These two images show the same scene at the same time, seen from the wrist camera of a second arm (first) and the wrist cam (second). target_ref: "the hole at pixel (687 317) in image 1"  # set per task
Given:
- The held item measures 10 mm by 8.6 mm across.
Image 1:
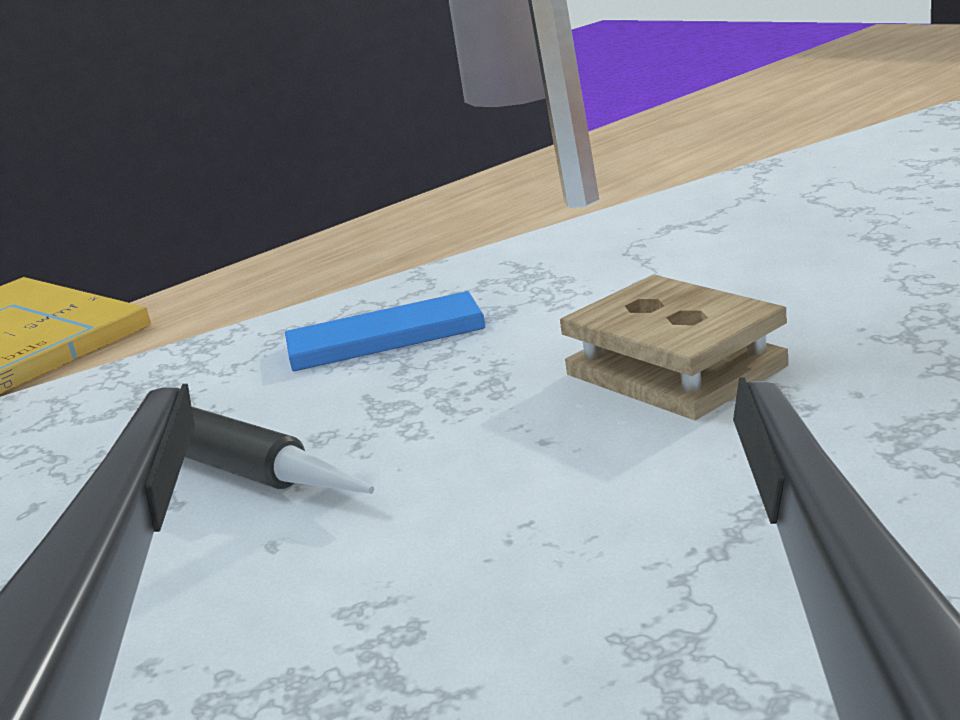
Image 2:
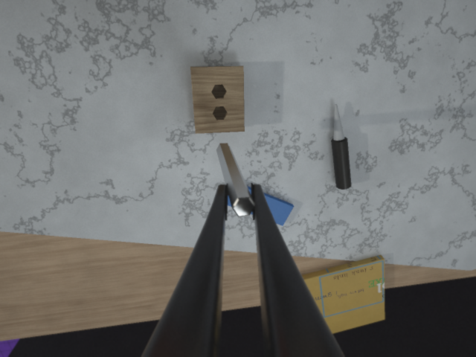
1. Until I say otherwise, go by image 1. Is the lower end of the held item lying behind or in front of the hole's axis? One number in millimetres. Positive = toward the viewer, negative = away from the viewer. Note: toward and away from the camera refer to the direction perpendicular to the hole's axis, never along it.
-24.8

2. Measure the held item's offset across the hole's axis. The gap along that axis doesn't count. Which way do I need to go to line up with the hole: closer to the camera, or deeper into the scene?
Closer to the camera.

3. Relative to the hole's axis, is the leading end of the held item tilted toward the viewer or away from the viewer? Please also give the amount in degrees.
Toward, 0.7 degrees

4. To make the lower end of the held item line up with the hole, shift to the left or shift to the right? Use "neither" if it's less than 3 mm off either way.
Right

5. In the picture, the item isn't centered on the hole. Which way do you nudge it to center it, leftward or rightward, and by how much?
Rightward, 24.0 mm

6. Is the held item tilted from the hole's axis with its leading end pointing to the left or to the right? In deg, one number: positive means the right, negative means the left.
3.0

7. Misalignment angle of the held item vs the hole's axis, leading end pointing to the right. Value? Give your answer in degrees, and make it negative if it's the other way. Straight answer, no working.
3.0

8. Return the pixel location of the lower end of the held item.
(582, 203)

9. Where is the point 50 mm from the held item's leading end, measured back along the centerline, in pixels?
(549, 12)

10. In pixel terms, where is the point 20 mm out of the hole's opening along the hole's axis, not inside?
(681, 243)

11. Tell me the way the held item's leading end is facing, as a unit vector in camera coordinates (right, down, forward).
[0.20, 0.90, 0.39]

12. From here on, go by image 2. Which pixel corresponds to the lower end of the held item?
(223, 149)

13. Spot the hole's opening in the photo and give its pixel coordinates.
(219, 91)

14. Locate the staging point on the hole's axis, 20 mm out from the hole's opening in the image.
(221, 94)

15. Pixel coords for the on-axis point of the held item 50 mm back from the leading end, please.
(234, 179)

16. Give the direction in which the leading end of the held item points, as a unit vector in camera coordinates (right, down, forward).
[-0.17, -0.39, 0.90]

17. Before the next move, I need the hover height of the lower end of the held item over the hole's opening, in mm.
25.6 mm

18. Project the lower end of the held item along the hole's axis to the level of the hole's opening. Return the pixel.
(221, 140)

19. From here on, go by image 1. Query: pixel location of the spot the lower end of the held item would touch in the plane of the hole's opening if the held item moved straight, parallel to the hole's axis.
(592, 291)
